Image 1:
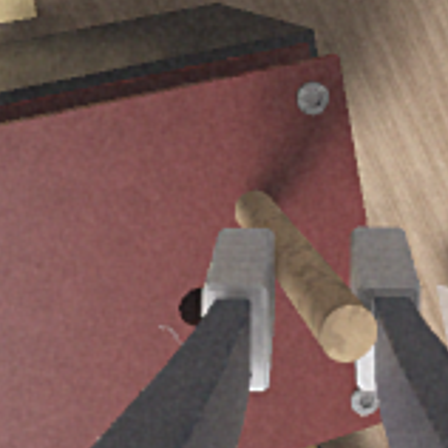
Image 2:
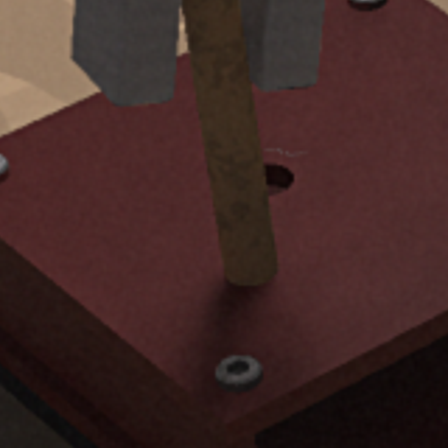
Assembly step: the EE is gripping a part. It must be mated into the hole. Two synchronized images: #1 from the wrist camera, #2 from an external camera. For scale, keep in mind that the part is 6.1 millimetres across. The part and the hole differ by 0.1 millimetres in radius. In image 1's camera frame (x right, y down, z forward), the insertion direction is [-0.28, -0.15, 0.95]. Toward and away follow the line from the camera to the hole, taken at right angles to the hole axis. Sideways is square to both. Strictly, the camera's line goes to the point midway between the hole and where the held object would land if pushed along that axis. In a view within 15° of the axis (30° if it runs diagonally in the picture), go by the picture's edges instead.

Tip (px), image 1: (254, 209)
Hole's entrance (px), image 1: (199, 307)
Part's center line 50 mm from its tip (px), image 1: (345, 328)
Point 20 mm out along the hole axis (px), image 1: (220, 358)
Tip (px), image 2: (251, 269)
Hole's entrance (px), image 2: (266, 180)
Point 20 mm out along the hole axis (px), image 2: (245, 38)
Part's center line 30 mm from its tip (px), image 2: (217, 51)
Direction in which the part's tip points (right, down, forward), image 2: [-0.03, 0.75, 0.66]
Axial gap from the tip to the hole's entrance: 0 mm
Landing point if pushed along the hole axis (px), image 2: (251, 270)
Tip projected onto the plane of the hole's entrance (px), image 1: (254, 209)

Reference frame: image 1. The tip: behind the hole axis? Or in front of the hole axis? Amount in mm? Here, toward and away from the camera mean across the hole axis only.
In front, 9 mm

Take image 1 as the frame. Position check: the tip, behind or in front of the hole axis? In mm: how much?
In front, 9 mm

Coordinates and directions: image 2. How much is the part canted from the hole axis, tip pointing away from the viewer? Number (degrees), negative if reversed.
0

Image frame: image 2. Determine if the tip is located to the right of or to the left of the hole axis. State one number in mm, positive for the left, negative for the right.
3

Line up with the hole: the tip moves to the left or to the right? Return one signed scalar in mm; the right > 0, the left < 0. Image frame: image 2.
3
